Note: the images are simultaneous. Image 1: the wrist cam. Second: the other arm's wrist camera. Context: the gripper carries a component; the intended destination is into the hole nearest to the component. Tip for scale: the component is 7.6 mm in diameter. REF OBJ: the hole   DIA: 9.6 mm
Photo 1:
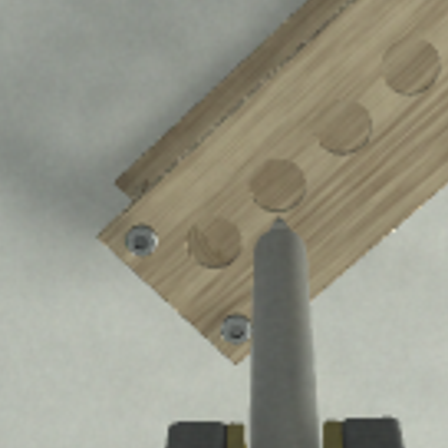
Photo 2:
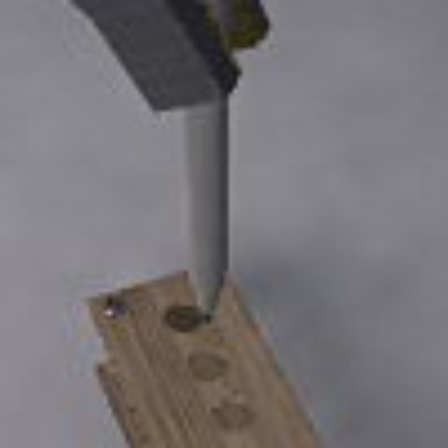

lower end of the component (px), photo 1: x=279, y=218
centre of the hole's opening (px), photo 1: x=277, y=186
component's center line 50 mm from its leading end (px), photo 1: x=283, y=384
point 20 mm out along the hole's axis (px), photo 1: x=278, y=233
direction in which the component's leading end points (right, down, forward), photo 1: [-0.01, -0.34, 0.94]
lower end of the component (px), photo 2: x=208, y=321
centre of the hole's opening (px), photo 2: x=207, y=364
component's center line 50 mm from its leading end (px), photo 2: x=207, y=141
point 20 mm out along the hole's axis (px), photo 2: x=206, y=305
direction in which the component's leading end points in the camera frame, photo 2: [0.01, 0.60, 0.80]
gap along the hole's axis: 15.3 mm
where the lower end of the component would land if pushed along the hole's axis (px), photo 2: x=208, y=365
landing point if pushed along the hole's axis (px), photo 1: x=278, y=183
